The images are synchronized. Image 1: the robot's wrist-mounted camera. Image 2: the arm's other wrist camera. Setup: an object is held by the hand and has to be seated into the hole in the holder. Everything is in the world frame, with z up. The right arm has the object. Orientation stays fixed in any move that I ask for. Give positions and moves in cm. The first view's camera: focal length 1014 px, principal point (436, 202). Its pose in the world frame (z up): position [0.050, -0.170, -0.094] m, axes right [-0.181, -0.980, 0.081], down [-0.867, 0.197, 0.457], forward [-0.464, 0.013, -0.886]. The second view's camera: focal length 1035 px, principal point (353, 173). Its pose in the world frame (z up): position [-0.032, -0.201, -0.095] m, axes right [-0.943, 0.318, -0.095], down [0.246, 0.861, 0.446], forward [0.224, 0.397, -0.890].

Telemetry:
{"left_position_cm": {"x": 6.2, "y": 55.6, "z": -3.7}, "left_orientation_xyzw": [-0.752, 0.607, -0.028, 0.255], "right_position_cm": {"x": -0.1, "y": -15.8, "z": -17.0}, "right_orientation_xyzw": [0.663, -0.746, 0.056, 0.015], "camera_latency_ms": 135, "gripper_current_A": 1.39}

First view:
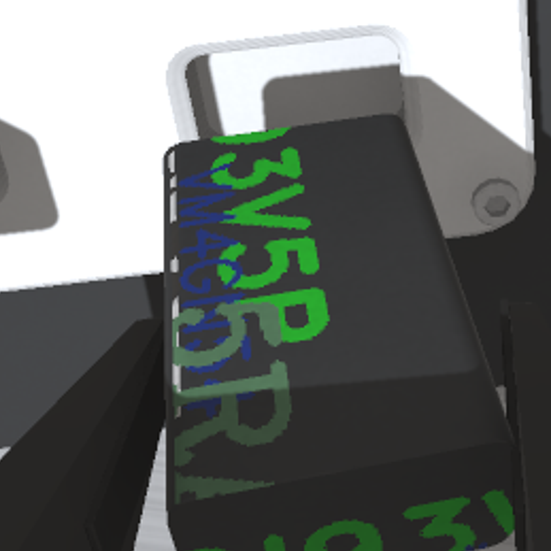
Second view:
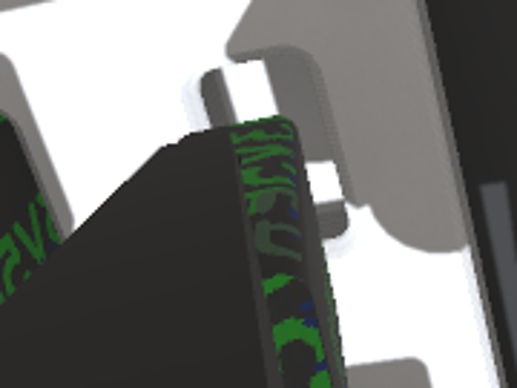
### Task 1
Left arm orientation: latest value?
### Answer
[-0.752, 0.607, -0.028, 0.255]
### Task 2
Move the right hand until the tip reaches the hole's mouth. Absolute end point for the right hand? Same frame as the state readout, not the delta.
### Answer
{"x": 0.0, "y": -15.8, "z": -18.8}
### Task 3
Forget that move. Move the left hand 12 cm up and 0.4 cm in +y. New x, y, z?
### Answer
{"x": 6.2, "y": 56.0, "z": 8.3}
